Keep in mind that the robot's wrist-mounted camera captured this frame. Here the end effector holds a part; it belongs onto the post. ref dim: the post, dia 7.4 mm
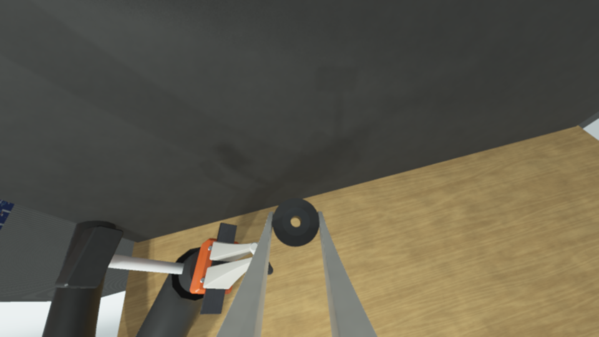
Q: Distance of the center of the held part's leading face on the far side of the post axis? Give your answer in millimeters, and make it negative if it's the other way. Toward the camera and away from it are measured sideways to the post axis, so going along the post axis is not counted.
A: 6

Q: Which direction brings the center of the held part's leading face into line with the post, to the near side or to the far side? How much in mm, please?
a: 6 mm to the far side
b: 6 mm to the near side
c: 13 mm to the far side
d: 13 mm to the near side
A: b

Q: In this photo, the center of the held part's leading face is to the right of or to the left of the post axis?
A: right

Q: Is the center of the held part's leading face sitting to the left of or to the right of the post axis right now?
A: right

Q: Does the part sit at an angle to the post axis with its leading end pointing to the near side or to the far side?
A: far side

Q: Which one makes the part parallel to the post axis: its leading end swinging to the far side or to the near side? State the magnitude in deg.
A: near side, 14 degrees

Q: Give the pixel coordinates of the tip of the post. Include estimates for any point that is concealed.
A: [254, 246]

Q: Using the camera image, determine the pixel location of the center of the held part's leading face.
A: [295, 223]

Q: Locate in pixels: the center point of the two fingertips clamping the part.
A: [295, 213]

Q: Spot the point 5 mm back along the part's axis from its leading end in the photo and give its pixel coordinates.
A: [295, 222]

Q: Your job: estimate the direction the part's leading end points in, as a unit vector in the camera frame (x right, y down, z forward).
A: [-0.10, 0.37, 0.92]

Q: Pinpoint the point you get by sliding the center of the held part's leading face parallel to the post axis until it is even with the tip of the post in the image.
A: [295, 224]

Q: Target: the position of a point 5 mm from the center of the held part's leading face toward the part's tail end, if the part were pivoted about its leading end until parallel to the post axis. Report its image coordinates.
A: [295, 220]
